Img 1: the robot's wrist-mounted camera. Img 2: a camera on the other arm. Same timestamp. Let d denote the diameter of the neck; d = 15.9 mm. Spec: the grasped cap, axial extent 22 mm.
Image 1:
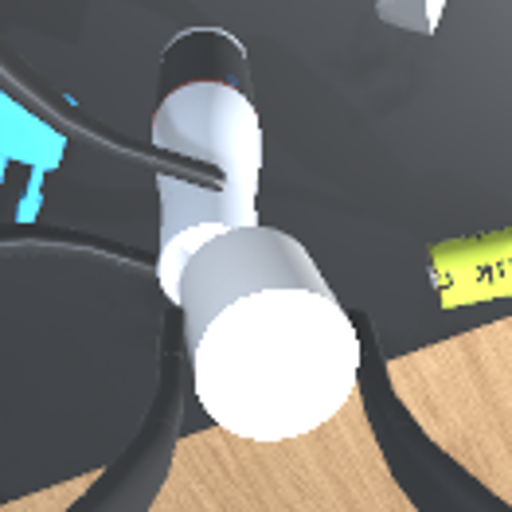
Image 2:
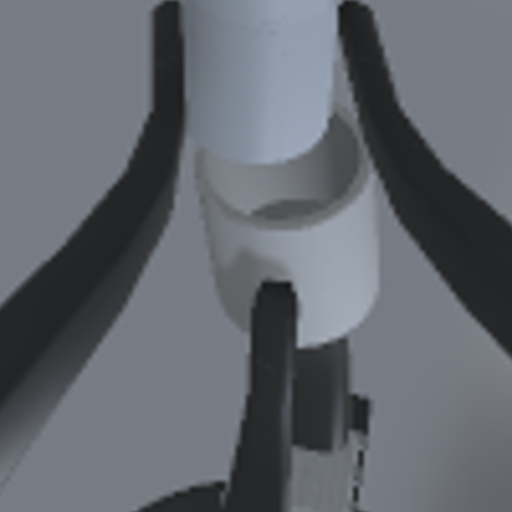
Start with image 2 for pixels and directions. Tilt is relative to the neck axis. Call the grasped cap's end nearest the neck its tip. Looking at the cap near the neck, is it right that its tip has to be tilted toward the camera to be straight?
No
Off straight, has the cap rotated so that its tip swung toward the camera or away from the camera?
Toward the camera
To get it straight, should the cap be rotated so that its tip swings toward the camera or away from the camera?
Away from the camera
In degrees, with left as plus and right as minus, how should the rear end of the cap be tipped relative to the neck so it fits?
+8°
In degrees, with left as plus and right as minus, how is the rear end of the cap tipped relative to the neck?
-8°
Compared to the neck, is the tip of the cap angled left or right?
Left.
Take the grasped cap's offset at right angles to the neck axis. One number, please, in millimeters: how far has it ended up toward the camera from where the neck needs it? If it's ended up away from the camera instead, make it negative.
-4.6 mm
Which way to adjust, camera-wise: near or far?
Near.
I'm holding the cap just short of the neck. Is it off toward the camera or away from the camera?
It's off away from the camera.
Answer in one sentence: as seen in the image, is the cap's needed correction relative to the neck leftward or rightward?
Its needed correction is leftward.
